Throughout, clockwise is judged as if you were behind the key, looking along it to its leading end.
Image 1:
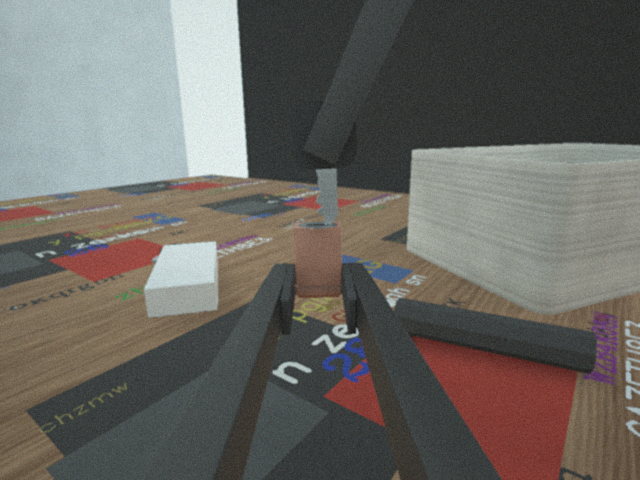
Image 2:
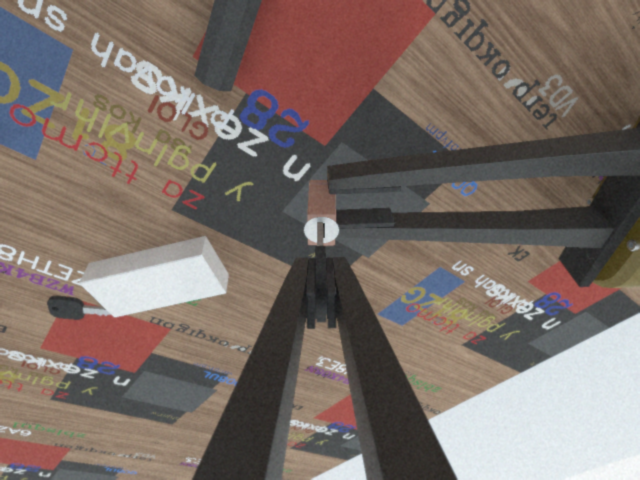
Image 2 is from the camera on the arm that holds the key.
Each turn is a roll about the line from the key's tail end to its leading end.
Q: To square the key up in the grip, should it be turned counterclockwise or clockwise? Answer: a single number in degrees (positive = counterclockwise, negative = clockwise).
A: 0
